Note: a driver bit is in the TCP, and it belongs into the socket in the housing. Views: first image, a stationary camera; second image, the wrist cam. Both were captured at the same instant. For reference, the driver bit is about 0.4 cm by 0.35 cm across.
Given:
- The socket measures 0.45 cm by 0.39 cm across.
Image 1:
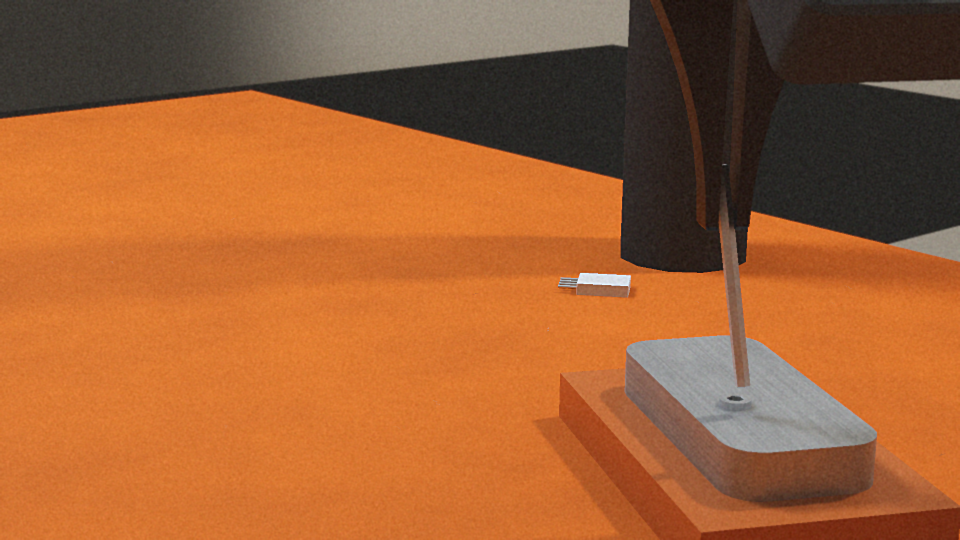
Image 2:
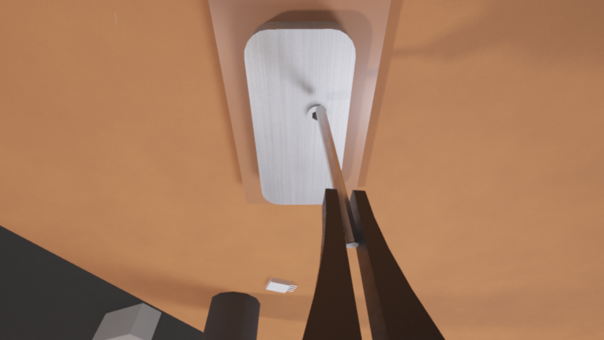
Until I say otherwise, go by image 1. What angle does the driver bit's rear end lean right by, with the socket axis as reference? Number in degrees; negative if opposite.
-9
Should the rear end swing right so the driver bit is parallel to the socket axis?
Yes
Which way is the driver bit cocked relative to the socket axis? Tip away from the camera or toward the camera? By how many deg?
Toward, 7°
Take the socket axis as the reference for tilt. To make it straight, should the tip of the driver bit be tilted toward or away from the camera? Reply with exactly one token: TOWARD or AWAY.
AWAY
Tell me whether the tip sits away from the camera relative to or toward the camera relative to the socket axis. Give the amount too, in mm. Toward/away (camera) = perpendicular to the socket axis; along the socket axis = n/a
Toward, 5.6 mm
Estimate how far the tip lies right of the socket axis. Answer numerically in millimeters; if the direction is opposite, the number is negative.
1.7
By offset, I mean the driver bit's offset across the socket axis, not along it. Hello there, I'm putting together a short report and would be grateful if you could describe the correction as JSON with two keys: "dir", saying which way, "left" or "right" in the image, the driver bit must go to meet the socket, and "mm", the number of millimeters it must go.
{"dir": "left", "mm": 1.7}
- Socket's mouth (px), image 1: [735, 398]
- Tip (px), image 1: [742, 386]
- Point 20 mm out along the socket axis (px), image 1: [739, 325]
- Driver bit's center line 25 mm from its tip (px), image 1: [733, 291]
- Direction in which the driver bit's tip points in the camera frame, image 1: [0.12, 0.98, 0.13]
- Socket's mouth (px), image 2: [317, 115]
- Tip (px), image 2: [320, 108]
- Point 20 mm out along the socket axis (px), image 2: [319, 142]
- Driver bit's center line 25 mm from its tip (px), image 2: [330, 154]
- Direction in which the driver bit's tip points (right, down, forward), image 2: [-0.09, -0.76, 0.65]
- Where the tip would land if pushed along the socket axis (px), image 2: [319, 102]
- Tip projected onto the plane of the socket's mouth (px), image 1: [741, 405]
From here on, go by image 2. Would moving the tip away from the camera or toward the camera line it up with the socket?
Away
